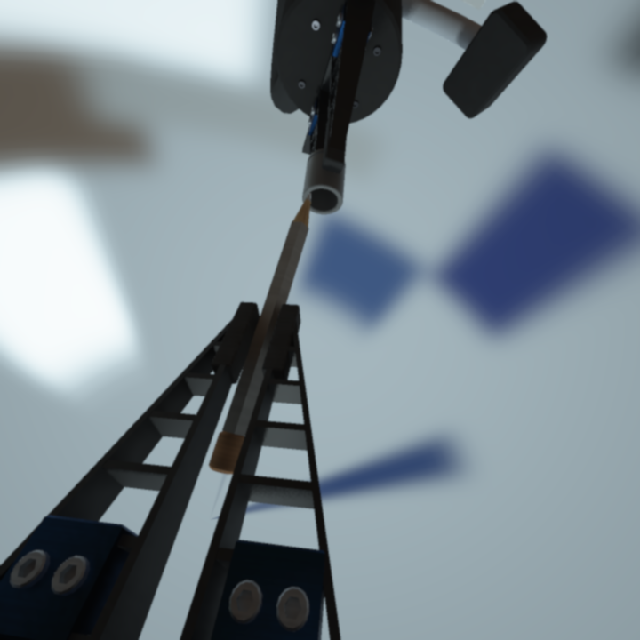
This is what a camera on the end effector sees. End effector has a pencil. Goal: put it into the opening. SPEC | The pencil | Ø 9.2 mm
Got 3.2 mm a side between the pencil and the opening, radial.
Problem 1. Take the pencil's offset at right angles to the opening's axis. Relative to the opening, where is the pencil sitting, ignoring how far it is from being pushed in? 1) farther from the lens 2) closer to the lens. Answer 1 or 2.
2

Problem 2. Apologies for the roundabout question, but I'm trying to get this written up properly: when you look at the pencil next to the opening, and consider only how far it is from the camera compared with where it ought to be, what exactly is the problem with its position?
It's too close to the camera

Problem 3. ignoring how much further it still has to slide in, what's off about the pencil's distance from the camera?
it's too close

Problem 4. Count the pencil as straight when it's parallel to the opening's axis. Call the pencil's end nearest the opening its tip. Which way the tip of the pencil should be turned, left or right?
It should be turned to the left.

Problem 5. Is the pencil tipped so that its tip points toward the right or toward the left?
Its tip points toward the right.

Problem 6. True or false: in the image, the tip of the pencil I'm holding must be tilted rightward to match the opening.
False

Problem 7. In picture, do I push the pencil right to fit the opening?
Yes

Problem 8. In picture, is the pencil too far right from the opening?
No
